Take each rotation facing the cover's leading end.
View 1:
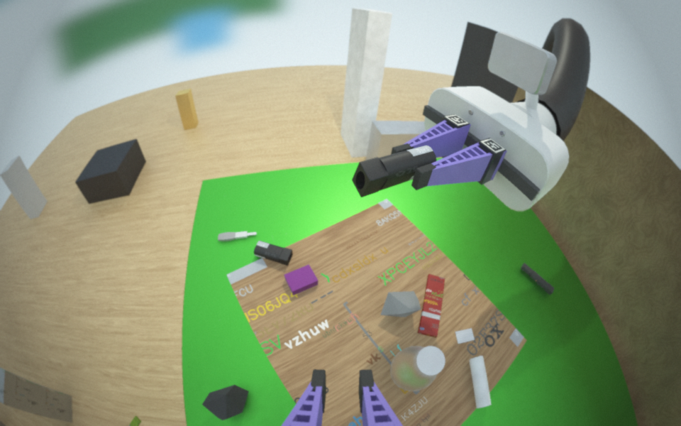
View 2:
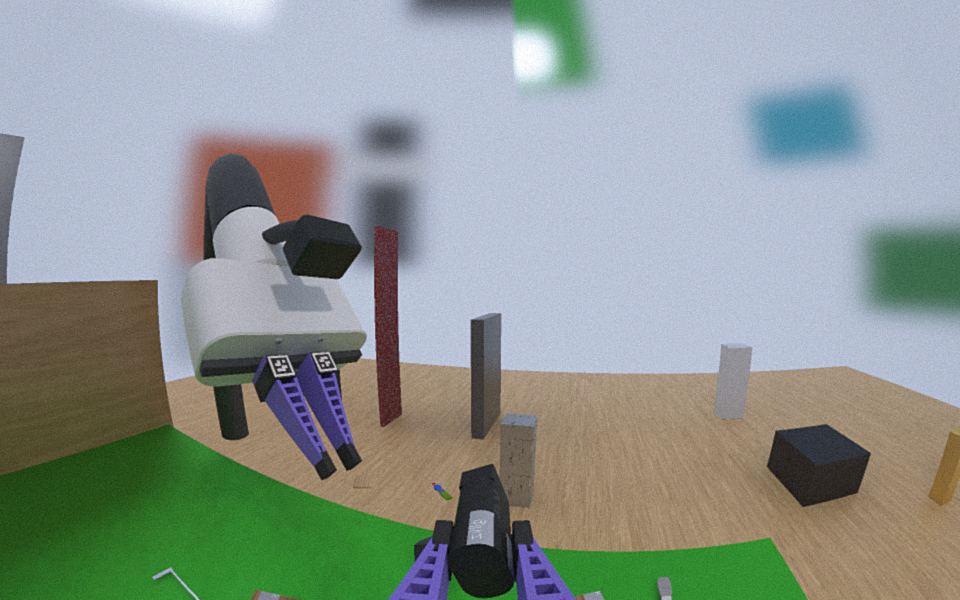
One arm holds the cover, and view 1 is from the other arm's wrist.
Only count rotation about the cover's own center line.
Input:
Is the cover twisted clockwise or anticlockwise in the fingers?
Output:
Clockwise
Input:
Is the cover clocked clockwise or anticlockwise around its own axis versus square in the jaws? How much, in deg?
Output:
20° clockwise
